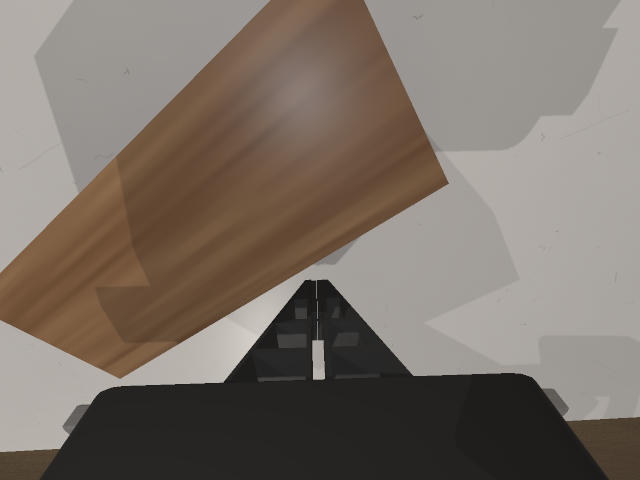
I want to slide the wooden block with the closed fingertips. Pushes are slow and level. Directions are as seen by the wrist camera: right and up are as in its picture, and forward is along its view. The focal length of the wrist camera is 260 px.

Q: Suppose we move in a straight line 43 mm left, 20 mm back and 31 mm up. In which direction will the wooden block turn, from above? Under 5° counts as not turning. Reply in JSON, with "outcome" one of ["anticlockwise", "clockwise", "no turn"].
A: {"outcome": "clockwise"}

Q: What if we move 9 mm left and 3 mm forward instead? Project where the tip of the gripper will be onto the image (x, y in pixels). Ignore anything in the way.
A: (297, 291)

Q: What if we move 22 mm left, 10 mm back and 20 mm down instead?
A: (265, 344)

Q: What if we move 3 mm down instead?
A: (316, 300)
